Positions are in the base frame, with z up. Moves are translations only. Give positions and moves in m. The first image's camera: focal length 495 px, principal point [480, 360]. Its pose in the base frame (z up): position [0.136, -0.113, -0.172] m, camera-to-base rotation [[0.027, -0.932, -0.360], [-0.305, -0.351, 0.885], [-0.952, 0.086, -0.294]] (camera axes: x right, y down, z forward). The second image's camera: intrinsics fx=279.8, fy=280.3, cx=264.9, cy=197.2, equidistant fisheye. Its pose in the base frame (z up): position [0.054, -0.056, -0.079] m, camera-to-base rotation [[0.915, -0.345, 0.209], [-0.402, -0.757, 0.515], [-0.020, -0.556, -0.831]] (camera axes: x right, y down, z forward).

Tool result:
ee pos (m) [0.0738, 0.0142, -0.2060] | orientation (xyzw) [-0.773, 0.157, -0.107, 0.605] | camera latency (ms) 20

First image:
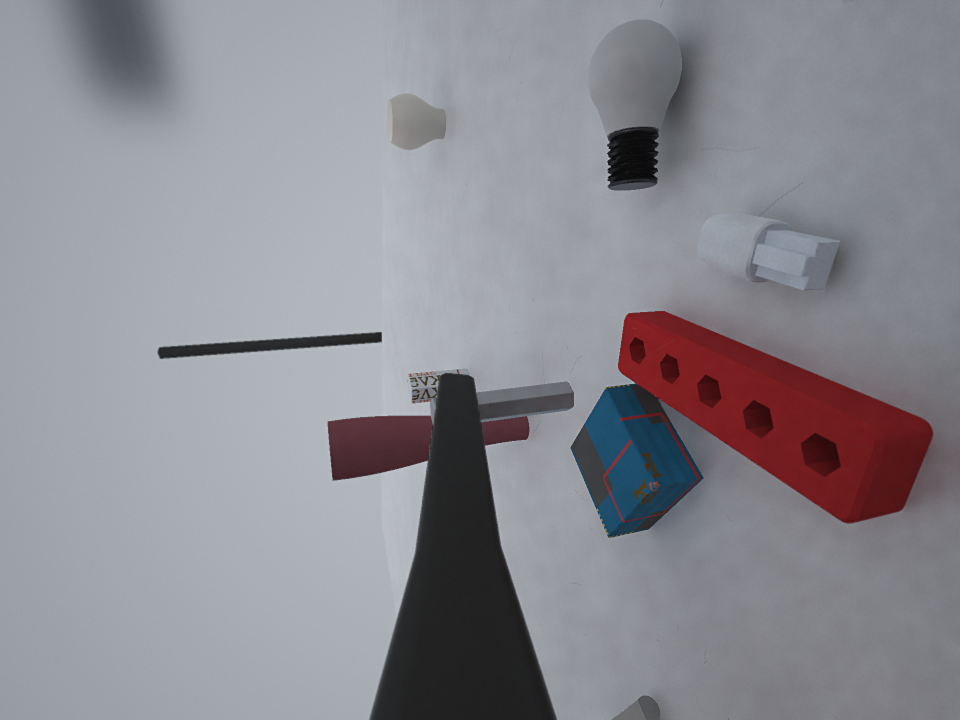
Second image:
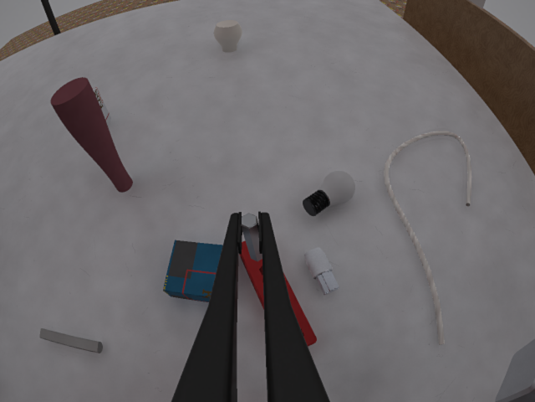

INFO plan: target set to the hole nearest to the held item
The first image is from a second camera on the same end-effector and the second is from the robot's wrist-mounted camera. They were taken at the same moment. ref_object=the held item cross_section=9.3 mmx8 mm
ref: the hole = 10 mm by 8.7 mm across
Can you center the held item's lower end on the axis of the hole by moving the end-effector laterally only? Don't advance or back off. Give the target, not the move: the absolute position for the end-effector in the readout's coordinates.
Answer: [0.0789, 0.0146, -0.2060]
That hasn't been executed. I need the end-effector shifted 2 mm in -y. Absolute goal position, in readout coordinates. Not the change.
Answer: [0.0738, 0.0122, -0.2060]
